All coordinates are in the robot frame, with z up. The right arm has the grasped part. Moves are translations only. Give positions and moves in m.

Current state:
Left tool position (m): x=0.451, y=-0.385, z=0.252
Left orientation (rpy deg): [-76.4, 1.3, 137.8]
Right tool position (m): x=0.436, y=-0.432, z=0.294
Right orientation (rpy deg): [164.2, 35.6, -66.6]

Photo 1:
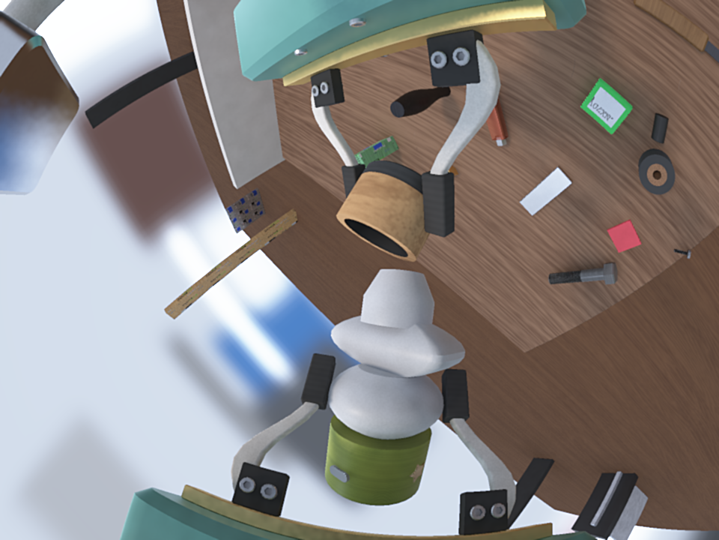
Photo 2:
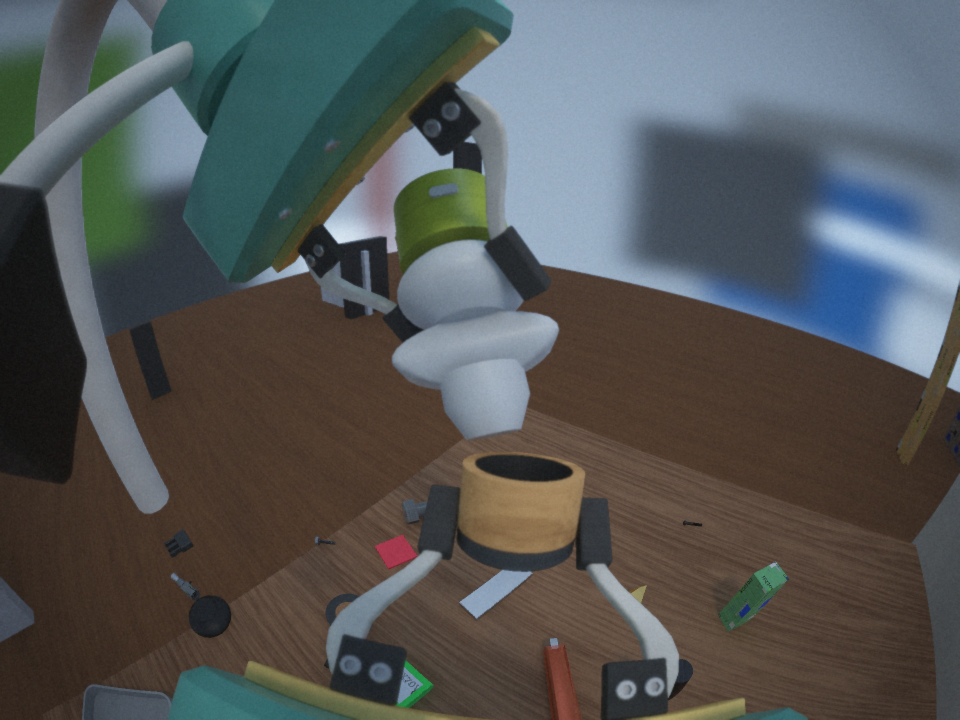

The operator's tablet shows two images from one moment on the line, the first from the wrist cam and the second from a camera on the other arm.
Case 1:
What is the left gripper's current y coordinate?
-0.385
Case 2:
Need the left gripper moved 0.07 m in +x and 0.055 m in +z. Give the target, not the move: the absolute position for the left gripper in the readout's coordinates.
x=0.521, y=-0.385, z=0.307
